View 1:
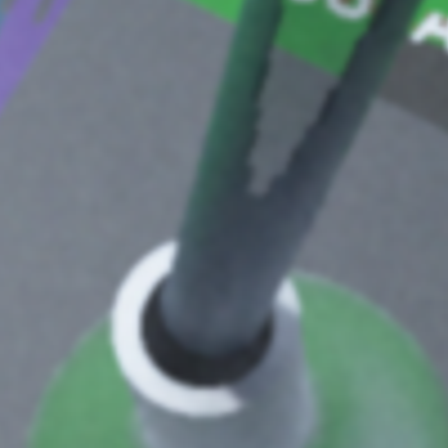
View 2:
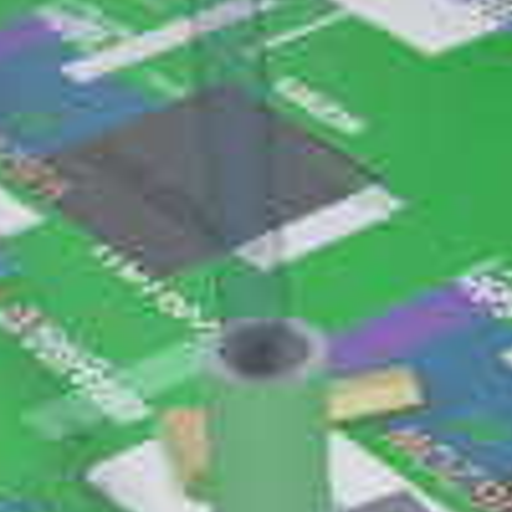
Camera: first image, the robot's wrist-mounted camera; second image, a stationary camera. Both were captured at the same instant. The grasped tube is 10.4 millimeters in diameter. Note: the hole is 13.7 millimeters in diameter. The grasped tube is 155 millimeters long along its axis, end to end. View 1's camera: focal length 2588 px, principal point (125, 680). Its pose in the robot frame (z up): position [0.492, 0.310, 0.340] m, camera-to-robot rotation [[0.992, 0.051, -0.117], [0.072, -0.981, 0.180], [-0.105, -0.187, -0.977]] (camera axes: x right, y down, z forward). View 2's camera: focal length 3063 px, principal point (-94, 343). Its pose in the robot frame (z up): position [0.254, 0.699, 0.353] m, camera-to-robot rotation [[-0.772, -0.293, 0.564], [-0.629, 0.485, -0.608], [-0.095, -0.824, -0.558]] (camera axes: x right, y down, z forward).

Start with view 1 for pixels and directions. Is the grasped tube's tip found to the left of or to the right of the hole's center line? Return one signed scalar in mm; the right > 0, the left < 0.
1.2

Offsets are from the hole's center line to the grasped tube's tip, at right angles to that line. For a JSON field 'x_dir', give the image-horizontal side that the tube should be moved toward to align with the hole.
left

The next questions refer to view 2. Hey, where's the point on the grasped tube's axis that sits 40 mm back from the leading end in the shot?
(230, 70)

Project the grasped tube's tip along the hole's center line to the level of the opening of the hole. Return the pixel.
(256, 350)

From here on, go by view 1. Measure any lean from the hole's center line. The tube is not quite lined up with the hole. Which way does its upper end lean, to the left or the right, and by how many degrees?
To the right, 7°

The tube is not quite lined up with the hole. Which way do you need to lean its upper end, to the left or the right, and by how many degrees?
To the left, 7°

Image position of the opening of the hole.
(206, 324)

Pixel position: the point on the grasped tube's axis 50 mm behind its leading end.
(262, 178)

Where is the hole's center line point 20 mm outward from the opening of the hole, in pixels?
(190, 254)

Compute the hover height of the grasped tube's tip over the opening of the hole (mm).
4.0 mm

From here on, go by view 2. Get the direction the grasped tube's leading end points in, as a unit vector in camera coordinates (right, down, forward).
[0.13, 0.91, 0.38]

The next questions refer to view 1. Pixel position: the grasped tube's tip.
(214, 303)

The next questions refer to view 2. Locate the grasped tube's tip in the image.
(255, 328)

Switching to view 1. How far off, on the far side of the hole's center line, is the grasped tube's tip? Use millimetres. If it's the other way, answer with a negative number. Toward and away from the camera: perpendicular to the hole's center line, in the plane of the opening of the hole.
0.5

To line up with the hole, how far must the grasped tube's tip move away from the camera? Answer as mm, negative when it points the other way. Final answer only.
-0.5

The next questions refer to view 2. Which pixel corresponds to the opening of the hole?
(264, 350)

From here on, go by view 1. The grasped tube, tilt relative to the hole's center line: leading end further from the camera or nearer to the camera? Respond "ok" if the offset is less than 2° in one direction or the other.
further

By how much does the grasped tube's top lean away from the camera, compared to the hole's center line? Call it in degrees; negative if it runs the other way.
-10

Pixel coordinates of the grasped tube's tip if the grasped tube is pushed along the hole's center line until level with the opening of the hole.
(217, 317)
